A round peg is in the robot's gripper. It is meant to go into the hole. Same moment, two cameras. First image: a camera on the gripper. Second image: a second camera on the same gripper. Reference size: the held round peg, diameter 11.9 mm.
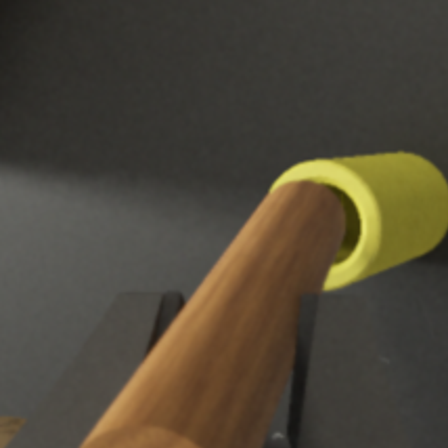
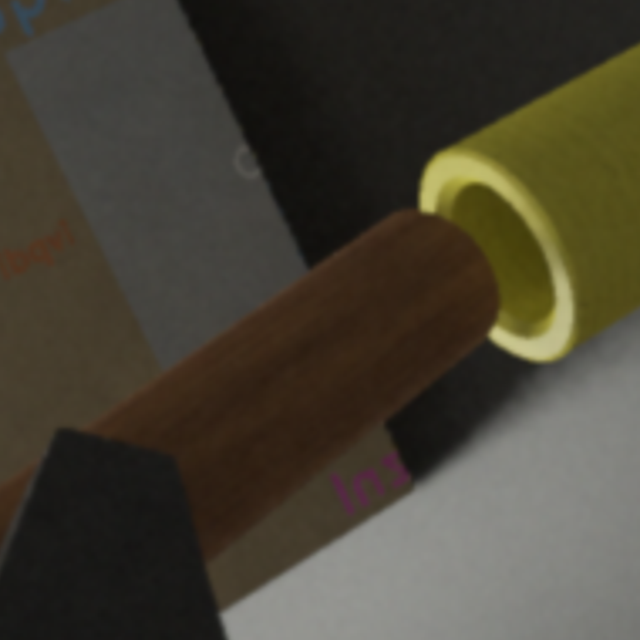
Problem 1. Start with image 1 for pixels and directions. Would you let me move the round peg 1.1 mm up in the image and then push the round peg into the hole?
No. That move goes the wrong way. Tilt the round peg's tail end 13 deg up in the image and 12 deg away from the camera, pivoting on its tip. Move the round peg 1.1 mm down in the image. Then push it straight in.
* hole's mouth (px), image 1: (319,226)
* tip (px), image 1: (302,222)
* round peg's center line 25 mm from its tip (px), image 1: (271,279)
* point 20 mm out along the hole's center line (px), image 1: (257,241)
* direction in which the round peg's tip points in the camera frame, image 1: [0.11, -0.22, 0.97]
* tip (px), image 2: (433,280)
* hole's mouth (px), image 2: (493,258)
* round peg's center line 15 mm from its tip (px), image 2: (312,371)
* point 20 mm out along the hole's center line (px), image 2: (285,379)
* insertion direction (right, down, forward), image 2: [0.82, -0.46, 0.35]
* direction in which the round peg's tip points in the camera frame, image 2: [0.65, -0.44, 0.62]
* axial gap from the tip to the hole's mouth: 5.1 mm
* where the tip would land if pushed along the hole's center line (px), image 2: (484,251)
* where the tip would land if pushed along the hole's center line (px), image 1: (316,218)

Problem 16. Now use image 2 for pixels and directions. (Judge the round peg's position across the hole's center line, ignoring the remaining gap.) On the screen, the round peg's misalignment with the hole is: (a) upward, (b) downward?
(a) upward

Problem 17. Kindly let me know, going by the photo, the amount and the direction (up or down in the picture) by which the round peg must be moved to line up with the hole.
Down, 0.9 mm
